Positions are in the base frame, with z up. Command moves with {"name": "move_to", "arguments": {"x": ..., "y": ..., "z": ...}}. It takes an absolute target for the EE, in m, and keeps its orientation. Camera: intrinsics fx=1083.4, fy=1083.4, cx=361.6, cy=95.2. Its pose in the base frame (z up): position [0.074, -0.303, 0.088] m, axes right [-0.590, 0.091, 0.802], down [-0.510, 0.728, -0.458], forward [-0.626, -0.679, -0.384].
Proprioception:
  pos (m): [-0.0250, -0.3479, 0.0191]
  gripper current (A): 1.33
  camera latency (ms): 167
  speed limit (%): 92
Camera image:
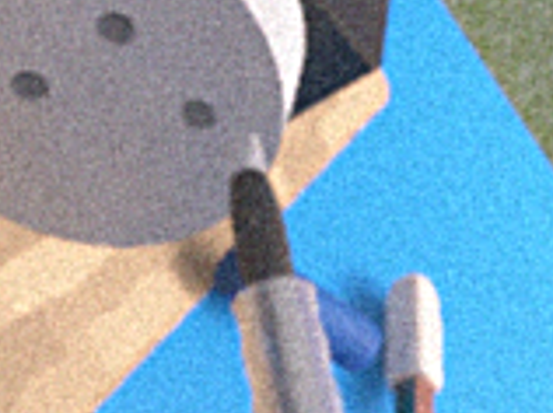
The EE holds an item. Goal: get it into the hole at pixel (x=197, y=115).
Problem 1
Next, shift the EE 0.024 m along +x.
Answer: {"name": "move_to", "arguments": {"x": -0.0010, "y": -0.3479, "z": 0.0191}}
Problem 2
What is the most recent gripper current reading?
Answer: 1.33 A
